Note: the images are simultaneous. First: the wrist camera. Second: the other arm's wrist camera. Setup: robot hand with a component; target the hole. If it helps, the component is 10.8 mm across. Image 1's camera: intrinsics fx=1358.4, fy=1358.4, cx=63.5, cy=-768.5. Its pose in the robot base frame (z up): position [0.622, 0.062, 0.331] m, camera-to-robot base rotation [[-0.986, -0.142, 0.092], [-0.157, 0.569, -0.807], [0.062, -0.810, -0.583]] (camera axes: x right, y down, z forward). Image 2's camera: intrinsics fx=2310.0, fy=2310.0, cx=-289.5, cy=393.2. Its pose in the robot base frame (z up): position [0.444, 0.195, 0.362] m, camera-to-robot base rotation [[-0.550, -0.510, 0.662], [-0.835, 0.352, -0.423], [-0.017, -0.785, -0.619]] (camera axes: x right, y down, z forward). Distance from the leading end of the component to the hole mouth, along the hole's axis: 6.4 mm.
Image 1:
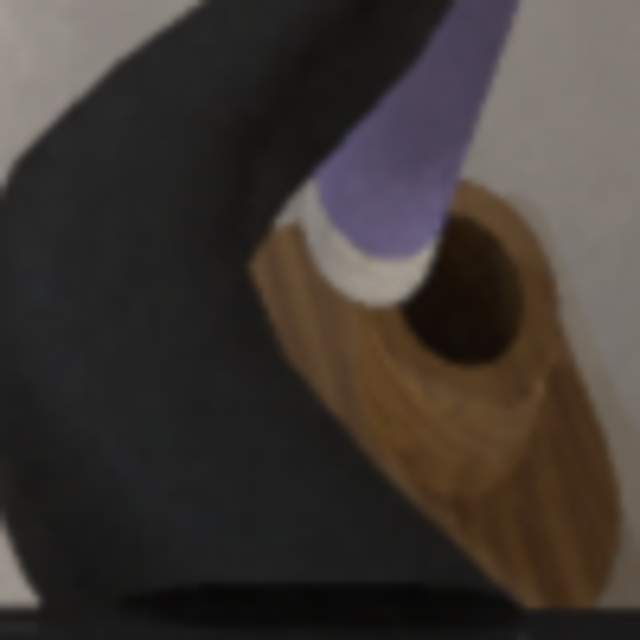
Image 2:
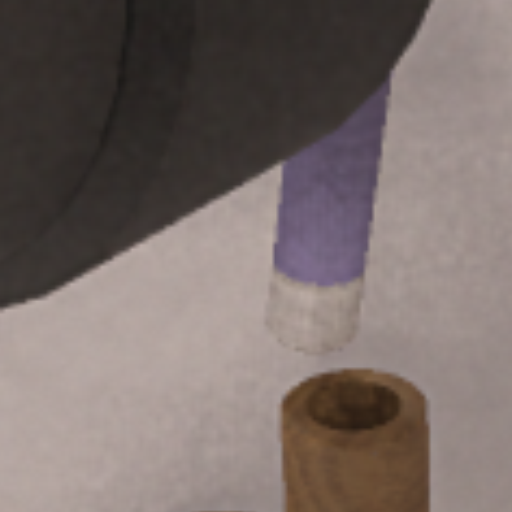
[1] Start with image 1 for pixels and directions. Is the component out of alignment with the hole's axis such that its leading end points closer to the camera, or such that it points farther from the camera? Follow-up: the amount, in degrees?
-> 6 deg closer
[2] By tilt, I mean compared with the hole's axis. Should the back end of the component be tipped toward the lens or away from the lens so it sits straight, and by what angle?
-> Toward the lens, 6°
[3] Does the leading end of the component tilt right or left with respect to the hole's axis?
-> left
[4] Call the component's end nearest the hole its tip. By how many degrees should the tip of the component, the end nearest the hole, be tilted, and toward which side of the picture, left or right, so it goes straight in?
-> 6° to the right
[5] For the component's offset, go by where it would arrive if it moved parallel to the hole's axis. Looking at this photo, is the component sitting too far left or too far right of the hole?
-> It's sitting too far left.
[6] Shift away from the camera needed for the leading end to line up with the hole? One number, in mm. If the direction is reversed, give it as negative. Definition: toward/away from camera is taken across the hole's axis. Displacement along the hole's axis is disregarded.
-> 0
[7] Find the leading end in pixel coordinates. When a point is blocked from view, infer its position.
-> (365, 233)
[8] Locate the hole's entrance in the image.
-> (457, 287)
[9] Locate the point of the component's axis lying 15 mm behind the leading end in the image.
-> (387, 157)
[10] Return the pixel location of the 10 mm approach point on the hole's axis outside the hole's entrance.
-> (462, 250)
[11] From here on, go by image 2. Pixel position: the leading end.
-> (310, 333)
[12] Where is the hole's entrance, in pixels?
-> (352, 405)
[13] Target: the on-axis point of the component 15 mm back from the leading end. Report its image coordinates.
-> (323, 227)
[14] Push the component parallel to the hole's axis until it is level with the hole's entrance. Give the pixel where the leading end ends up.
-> (312, 377)
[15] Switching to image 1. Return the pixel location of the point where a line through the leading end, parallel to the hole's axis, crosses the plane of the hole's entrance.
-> (365, 257)
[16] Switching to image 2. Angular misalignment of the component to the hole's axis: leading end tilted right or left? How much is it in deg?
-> 8 deg left
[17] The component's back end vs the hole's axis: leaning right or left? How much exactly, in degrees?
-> 8 deg right
